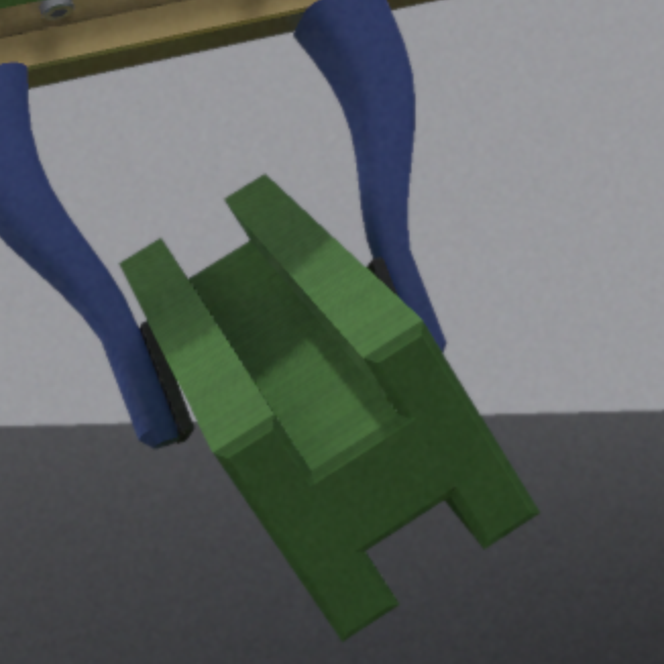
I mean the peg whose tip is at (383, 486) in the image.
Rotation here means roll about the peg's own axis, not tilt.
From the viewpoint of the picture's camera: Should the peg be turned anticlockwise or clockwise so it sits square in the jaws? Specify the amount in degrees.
clockwise, 20 degrees
